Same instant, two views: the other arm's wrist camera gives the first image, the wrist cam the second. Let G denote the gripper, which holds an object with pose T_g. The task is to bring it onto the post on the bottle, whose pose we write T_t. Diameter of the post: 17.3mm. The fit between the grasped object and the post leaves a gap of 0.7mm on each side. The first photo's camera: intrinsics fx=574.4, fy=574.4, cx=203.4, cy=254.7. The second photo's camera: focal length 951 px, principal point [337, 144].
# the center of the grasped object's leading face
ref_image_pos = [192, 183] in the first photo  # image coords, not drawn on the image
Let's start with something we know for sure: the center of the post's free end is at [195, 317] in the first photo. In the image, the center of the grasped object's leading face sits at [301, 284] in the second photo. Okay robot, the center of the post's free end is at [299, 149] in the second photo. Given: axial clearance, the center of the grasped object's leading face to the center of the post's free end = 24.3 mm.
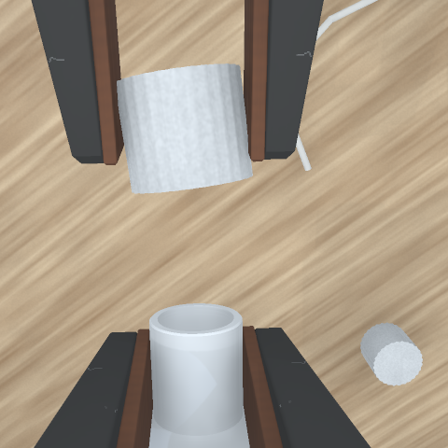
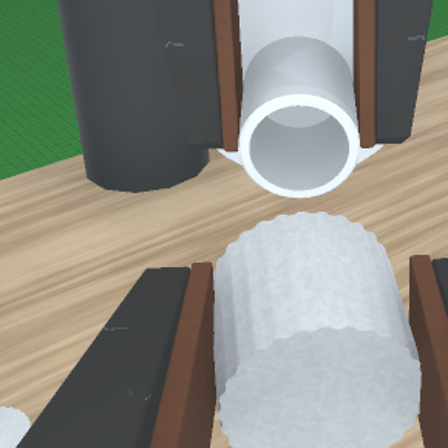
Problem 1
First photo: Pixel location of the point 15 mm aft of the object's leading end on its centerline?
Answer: [180, 99]
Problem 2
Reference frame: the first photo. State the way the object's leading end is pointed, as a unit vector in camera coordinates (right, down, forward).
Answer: [0.13, 0.97, 0.20]
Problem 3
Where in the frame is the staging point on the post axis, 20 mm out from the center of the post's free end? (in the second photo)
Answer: [300, 233]
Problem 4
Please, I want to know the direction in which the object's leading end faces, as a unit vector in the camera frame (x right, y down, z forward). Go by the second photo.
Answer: [-0.15, -0.54, 0.83]
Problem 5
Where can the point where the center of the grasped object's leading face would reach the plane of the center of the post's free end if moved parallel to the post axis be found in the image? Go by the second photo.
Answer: [300, 175]
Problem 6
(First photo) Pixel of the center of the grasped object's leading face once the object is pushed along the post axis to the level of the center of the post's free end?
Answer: [195, 309]
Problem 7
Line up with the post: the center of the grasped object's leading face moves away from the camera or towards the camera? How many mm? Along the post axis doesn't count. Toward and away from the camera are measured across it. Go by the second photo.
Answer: Towards, 4.5 mm
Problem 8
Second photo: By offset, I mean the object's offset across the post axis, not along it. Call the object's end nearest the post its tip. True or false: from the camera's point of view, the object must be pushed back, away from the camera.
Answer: False
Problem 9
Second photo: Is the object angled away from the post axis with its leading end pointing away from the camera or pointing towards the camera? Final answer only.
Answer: Towards
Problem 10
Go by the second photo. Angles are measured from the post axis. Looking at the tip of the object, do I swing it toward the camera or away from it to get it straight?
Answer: Away
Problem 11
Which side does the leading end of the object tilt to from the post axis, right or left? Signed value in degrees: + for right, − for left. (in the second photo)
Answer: -6
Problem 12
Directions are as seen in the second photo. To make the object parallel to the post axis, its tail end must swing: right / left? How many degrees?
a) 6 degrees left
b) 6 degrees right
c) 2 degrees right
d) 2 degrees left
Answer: a
